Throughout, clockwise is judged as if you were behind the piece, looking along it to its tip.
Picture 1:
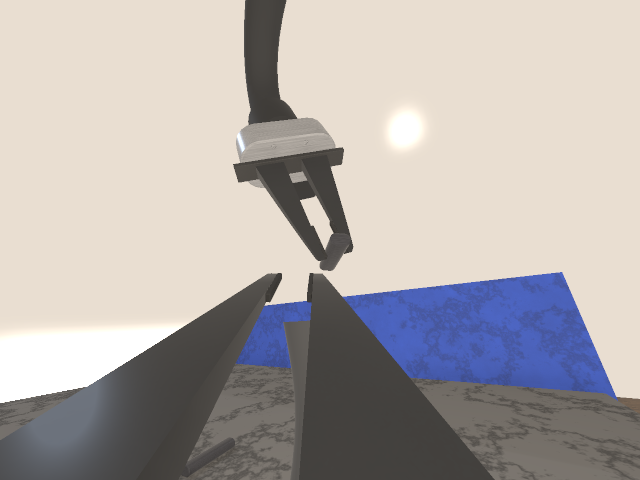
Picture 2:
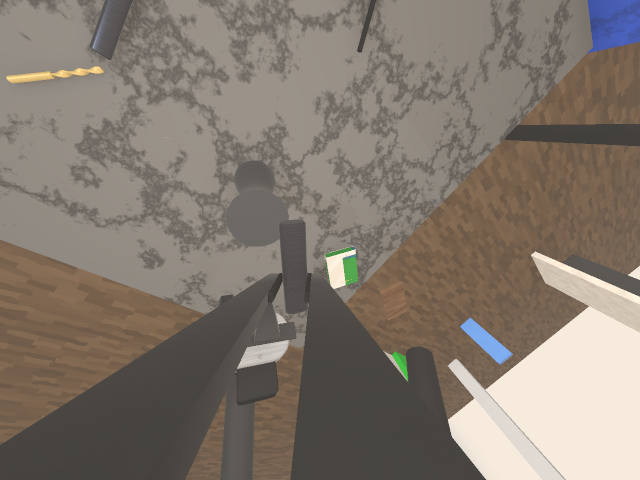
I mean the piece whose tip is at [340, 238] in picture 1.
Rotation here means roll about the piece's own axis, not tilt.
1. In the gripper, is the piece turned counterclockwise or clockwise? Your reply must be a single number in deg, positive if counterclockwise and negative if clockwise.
19.2
